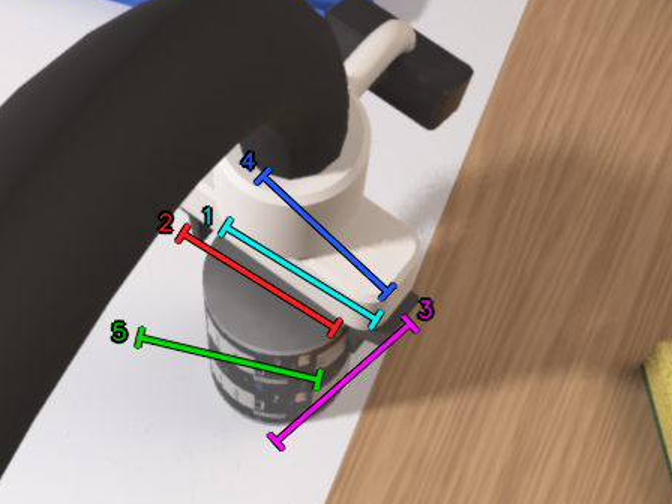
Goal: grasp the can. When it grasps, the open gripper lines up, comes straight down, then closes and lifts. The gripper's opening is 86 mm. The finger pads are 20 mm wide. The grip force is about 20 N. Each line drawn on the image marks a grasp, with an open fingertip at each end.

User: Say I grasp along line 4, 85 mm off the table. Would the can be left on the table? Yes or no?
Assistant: Yes
